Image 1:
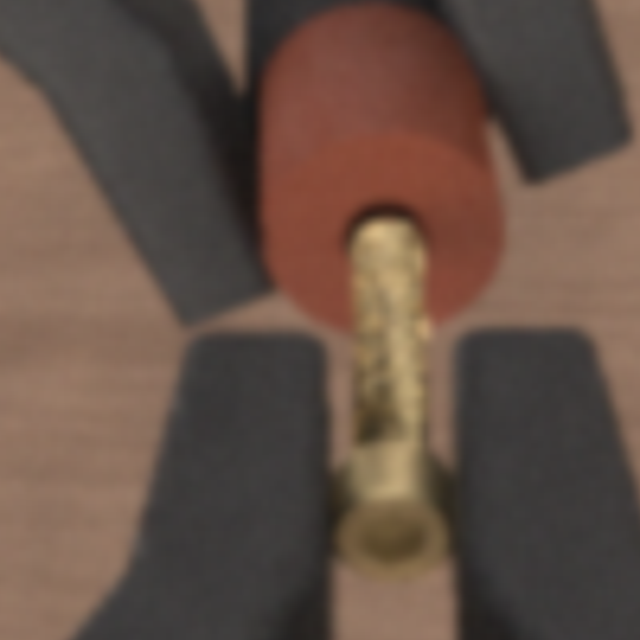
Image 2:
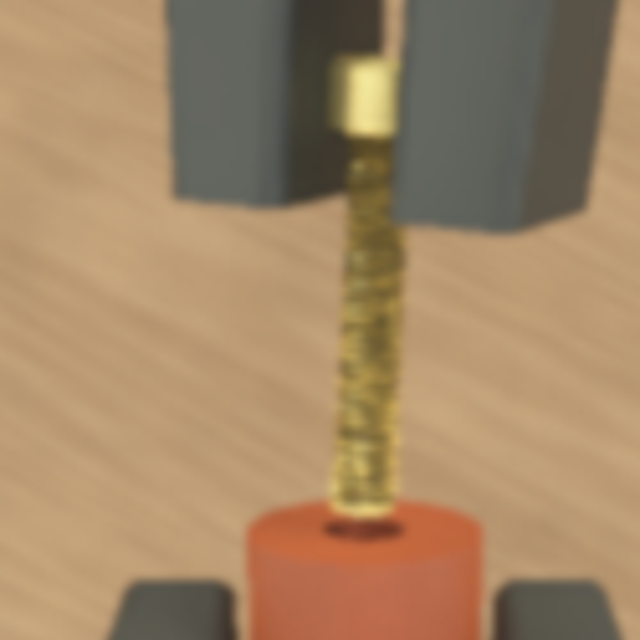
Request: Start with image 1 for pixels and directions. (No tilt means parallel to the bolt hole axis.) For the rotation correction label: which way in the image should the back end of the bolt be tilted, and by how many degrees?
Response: Right, 3°
